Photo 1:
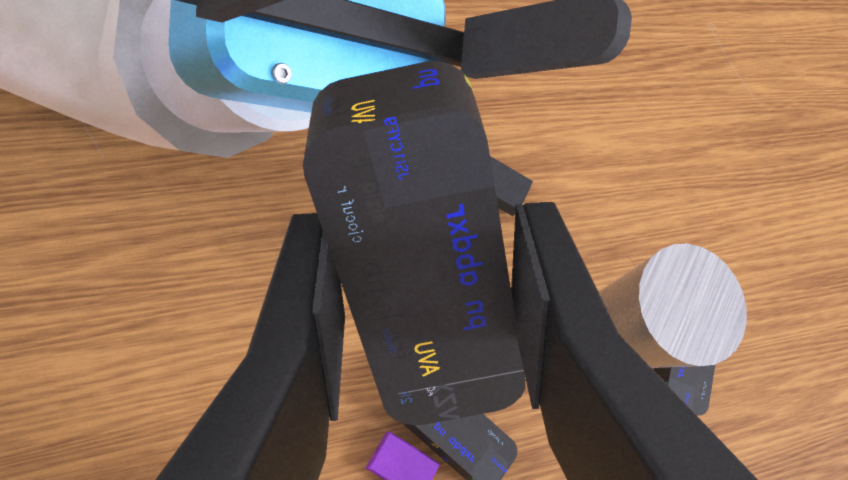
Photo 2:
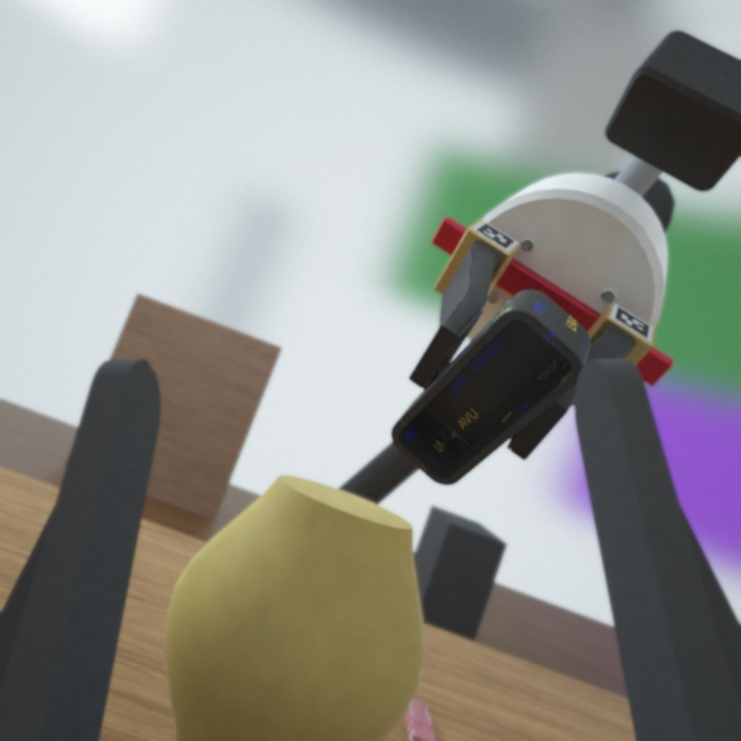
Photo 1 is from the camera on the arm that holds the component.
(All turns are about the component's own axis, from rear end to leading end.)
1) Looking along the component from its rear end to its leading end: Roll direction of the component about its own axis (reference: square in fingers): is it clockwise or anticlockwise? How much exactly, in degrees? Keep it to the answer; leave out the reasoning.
anticlockwise, 9 degrees
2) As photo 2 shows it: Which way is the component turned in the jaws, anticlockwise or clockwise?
clockwise
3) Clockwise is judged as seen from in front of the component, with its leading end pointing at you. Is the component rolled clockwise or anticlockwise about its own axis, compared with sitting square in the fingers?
clockwise
